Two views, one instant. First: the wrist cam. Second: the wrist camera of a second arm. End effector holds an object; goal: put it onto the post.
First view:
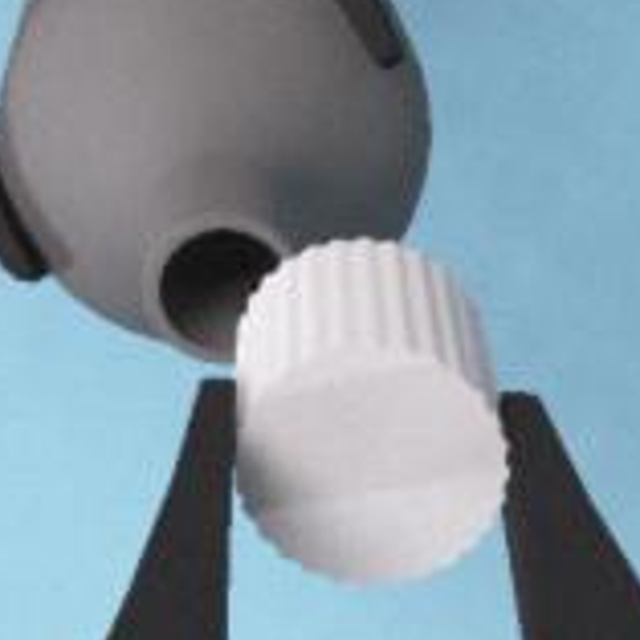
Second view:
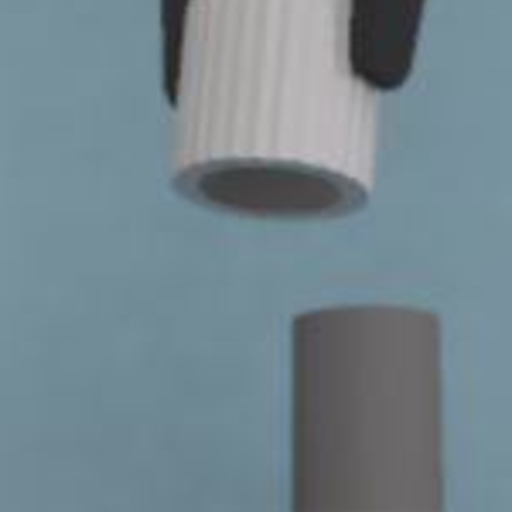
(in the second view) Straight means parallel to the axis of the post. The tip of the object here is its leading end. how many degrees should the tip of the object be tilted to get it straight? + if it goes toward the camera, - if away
-3°

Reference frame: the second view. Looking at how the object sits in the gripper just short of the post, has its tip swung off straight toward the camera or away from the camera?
Its tip has swung 3° toward the camera.

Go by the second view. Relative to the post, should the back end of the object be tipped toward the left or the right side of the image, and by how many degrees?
Toward the left side, 5 degrees

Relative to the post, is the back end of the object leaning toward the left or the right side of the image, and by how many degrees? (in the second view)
Toward the right side, 5 degrees

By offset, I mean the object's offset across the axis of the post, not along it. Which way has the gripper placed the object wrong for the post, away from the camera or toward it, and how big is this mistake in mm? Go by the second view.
Away from the camera, 5.0 mm.

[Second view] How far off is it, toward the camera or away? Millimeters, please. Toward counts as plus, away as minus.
-5.0 mm
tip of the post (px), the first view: (224, 290)
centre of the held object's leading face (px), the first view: (360, 351)
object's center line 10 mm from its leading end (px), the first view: (365, 418)
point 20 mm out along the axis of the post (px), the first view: (231, 390)
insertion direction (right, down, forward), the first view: [0.05, -0.23, 0.97]
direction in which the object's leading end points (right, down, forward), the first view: [0.10, -0.32, 0.94]
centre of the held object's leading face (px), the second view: (269, 191)
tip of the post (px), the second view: (365, 318)
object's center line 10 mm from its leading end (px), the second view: (279, 85)
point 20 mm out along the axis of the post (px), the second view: (362, 91)
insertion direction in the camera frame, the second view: [-0.01, 0.99, -0.15]
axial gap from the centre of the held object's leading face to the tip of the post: 12.7 mm
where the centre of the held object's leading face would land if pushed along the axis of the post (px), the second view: (270, 330)
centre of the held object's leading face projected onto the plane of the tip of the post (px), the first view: (346, 290)

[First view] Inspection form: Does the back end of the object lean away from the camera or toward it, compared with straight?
The back end leans 5° away from the camera.

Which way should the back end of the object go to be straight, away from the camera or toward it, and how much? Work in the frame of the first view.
Toward the camera, 5 degrees.
